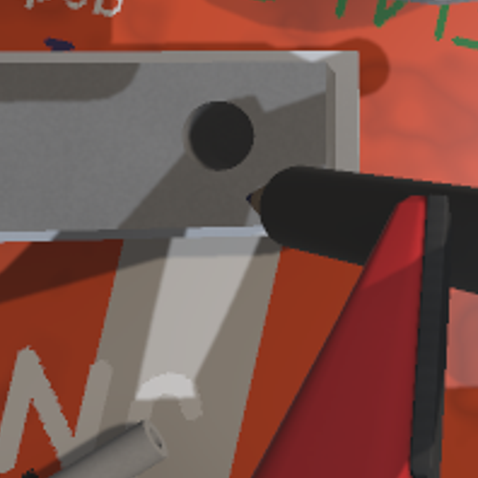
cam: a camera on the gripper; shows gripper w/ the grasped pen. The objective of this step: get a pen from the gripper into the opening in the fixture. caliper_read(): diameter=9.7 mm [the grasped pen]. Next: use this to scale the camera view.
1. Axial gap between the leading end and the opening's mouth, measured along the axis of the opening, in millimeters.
Hard to tell from nearly end-on: about 12 to 32 mm. A side view would settle it.
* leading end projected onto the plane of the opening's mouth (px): [270, 189]
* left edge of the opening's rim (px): [181, 135]
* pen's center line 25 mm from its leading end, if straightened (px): [224, 209]
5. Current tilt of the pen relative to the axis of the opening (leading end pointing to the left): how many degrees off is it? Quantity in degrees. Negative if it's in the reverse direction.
29
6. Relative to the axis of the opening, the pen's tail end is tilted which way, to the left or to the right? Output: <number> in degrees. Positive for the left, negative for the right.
-29
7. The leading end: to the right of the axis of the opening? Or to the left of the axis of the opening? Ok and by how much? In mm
right, 7.5 mm
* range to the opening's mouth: 19.2 cm
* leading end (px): [250, 198]
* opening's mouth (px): [218, 135]
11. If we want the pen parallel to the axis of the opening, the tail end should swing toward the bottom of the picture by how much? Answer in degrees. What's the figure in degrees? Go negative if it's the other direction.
-2
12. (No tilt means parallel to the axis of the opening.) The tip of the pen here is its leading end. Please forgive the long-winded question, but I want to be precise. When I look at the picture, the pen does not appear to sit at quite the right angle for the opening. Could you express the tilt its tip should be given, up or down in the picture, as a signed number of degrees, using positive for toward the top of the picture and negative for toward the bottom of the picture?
-2°
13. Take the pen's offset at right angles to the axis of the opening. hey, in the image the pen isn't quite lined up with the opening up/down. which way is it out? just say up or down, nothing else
down
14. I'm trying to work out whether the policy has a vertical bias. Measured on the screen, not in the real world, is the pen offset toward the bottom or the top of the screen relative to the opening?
Bottom
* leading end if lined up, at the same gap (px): [189, 135]
